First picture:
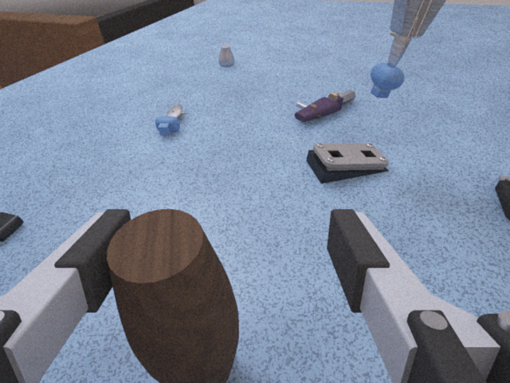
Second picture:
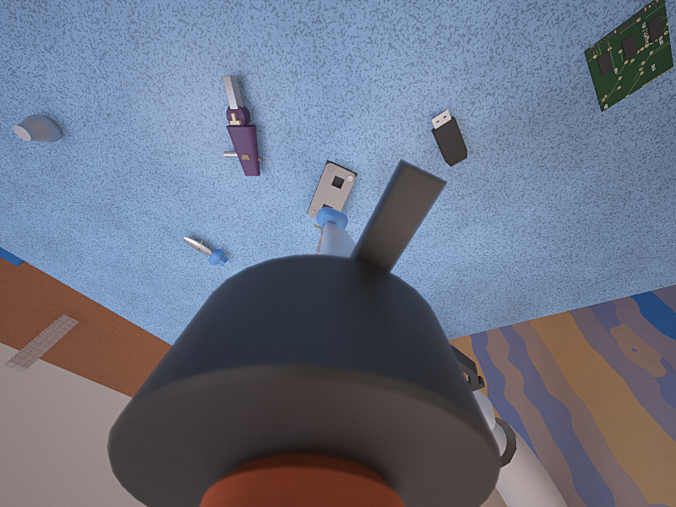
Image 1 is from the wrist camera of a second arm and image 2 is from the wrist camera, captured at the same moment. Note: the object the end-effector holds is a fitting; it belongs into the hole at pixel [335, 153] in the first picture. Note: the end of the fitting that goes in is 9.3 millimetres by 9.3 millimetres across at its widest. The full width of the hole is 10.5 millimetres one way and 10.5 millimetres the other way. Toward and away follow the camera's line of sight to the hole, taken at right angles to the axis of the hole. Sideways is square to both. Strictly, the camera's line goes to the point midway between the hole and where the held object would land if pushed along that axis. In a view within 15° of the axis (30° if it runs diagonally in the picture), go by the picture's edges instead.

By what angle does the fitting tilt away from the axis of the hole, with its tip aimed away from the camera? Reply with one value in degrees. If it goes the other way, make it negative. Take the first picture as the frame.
0

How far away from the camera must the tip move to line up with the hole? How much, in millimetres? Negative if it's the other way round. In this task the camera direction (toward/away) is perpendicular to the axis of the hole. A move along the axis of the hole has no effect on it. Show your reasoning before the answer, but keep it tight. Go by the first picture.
The first picture: tip at (378, 95), hole at (335, 153)
The second picture: tip at (332, 214), hole at (326, 209)
Let g be the gap along the axis, d the offset away from the first picture's camera, and s the offset to the right in the first picture
s ≈ 14.6 mm
In the first picture it looks 49.1 mm out along the axis: 0.89 g + 0.47 d - 0.01 s = 49.1
In the second picture it looks 2.4 mm out along the axis: 0.32 g - 0.71 d - 0.62 s = 2.4
Solving: g = 51.6 mm, d = 7.1 mm
=> -7.1
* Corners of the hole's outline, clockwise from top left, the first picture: (327, 150), (338, 150), (343, 157), (332, 157)
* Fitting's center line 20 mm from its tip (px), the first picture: (390, 67)
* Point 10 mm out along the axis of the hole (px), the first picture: (339, 143)
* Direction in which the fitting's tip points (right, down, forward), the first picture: [-0.14, 0.77, 0.62]
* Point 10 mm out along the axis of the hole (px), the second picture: (325, 212)
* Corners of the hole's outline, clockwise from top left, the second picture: (323, 203), (332, 207), (329, 216), (320, 212)
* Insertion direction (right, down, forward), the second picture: [0.01, -0.48, 0.88]
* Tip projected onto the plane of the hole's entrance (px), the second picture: (334, 197)
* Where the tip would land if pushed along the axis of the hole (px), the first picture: (354, 155)
